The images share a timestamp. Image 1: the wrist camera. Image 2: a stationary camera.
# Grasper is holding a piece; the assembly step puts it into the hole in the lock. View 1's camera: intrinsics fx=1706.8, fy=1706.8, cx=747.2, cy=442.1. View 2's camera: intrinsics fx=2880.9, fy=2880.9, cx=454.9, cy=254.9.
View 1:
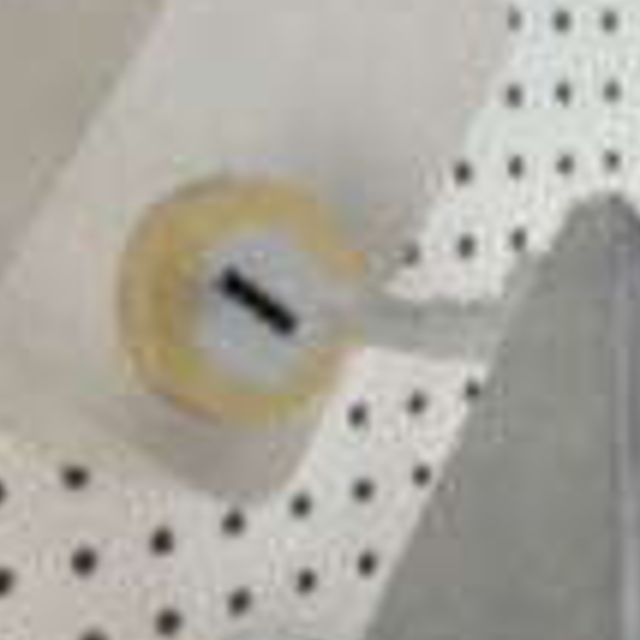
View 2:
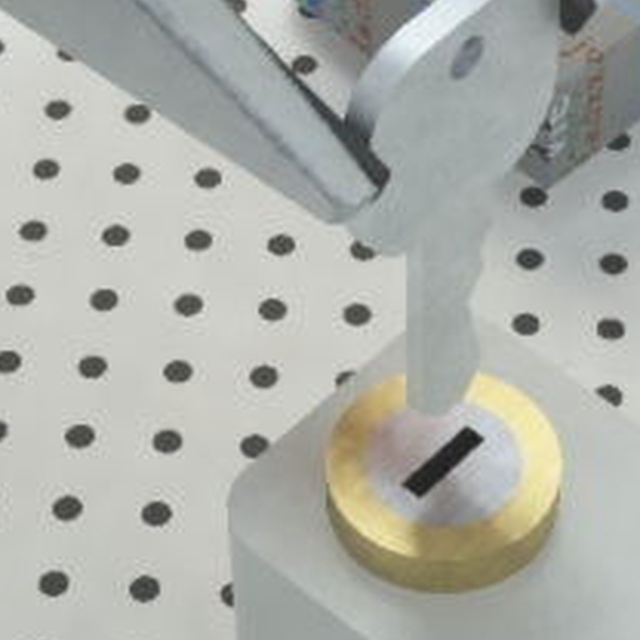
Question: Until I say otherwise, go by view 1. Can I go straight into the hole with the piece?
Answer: Yes. It's lined up and straight, so guide it straight in.
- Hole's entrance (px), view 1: [258, 303]
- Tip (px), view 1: [328, 310]
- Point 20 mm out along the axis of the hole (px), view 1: [407, 322]
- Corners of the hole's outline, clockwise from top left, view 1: [228, 263], [300, 317], [287, 341], [214, 287]
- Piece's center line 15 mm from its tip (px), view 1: [446, 326]
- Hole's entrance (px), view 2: [443, 462]
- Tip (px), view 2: [446, 400]
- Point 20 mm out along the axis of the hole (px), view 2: [446, 328]
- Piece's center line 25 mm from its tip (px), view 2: [450, 220]
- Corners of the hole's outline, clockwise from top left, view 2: [399, 485], [466, 424], [486, 439], [419, 500]
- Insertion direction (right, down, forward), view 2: [-0.02, 0.64, 0.77]
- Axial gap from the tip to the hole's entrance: 9.6 mm
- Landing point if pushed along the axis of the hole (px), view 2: [445, 463]
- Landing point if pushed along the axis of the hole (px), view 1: [259, 301]
